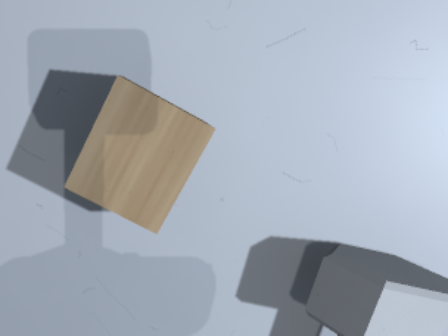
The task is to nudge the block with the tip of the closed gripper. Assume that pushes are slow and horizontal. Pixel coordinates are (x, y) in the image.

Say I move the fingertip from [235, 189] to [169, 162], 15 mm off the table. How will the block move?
It slides along with almost no turn.
